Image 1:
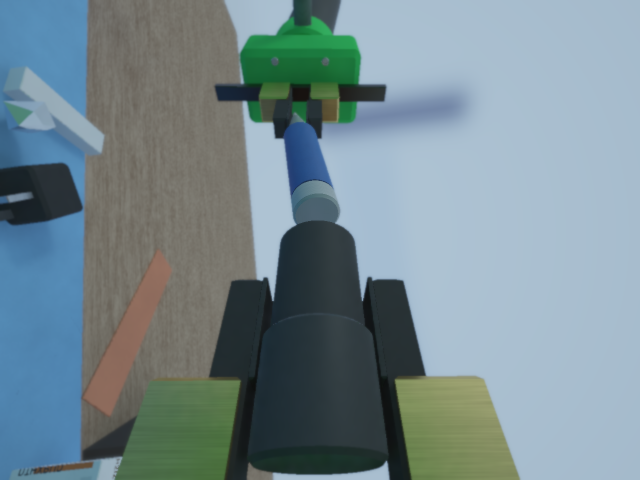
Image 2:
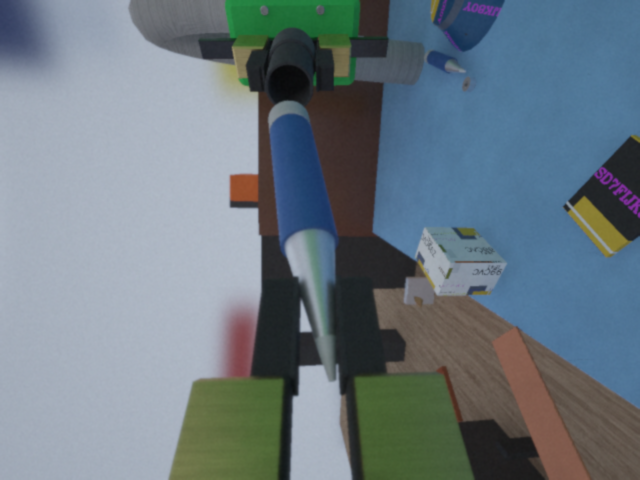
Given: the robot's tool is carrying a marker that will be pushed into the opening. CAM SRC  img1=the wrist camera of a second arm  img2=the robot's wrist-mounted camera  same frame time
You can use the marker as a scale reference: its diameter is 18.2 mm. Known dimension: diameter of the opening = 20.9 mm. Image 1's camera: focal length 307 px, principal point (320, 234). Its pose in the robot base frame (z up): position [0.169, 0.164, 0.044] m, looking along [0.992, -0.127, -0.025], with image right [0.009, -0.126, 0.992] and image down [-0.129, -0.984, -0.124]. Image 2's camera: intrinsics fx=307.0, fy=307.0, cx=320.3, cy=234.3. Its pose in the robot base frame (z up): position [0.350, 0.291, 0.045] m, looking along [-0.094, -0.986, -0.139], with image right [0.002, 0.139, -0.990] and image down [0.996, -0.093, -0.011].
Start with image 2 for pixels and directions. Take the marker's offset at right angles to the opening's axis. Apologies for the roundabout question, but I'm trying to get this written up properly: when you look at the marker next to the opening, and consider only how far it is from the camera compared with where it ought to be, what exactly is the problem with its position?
It's too far from the camera

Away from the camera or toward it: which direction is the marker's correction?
Toward the camera.

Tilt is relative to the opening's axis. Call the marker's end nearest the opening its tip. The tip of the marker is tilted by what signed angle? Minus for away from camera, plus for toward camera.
+4.2°

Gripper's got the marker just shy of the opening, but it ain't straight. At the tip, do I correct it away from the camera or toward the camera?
Away

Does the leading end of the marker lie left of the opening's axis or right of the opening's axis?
right
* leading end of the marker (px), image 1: (317, 215)
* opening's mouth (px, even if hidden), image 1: (317, 246)
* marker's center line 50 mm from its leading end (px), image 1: (304, 156)
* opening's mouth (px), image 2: (289, 88)
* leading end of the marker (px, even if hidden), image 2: (288, 118)
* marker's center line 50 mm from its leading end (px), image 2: (301, 196)
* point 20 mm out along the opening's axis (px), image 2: (287, 105)
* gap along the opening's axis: 20.9 mm
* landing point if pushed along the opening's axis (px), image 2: (290, 99)
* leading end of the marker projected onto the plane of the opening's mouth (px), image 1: (317, 258)

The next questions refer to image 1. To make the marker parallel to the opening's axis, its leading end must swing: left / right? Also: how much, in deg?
left, 7.5°

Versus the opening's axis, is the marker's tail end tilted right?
no

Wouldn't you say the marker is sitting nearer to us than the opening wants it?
No

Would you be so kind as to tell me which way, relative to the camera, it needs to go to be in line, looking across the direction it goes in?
Toward the camera
